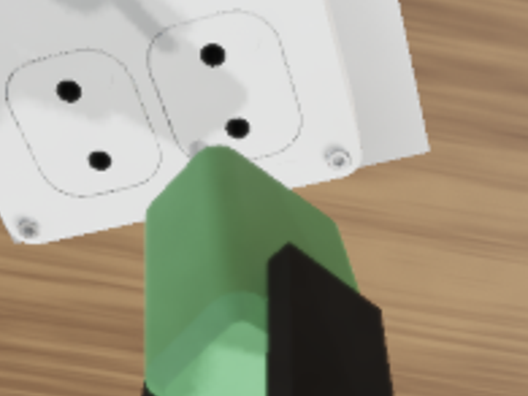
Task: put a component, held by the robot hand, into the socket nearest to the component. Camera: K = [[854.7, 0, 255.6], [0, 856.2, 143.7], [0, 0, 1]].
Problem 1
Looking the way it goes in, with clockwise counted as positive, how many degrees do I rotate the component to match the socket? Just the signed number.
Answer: +32

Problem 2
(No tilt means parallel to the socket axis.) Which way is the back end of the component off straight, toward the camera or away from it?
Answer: Toward the camera, by 3°.

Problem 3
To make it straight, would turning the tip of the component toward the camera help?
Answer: Yes

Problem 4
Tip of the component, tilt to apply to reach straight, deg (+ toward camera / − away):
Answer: 3°

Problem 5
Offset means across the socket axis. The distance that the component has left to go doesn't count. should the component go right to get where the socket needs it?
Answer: no

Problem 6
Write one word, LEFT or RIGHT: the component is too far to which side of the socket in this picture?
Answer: RIGHT

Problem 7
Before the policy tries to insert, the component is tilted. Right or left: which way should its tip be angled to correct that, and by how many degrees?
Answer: Right, 7 degrees

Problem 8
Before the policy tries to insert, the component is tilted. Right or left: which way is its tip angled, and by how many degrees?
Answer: Left, 7 degrees

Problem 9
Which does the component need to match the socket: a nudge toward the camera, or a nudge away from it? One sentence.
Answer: It needs a nudge toward the camera.

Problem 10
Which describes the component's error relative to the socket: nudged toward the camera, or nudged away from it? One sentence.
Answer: It's nudged away from the camera.
